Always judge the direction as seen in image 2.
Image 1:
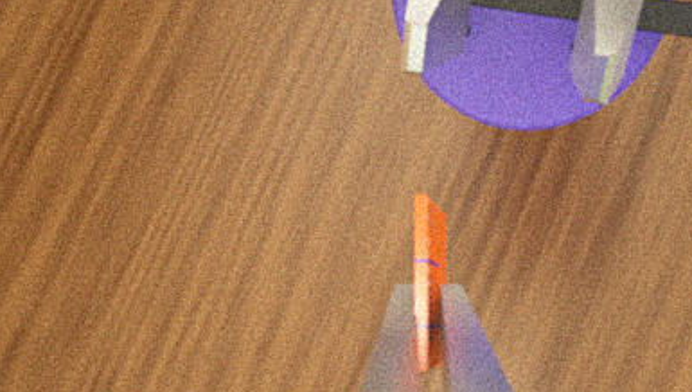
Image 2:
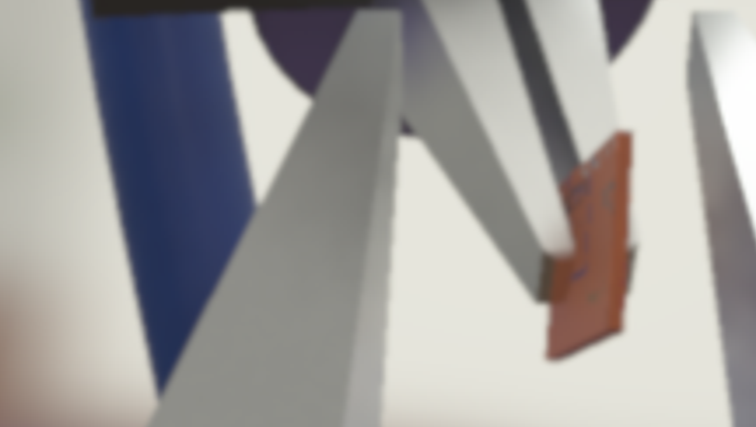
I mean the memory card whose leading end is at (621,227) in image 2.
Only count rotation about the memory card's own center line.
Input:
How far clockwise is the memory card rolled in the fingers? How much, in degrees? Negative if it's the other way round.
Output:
+12

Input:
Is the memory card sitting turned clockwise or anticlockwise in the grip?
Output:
clockwise

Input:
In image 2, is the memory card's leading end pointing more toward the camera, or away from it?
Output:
toward
